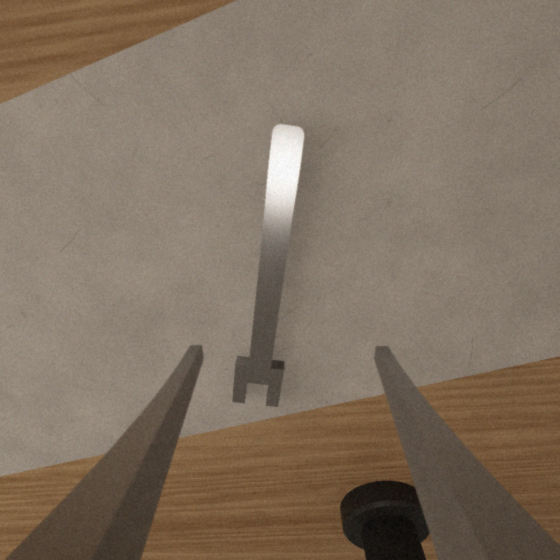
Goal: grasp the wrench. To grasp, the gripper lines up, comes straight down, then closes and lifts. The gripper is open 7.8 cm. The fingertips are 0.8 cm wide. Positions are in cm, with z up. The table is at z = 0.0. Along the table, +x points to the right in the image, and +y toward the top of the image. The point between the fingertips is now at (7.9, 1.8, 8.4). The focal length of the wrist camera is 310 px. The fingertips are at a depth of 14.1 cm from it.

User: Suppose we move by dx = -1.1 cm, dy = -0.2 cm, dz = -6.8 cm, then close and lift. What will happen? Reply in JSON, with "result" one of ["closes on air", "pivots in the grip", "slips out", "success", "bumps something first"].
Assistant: {"result": "closes on air"}
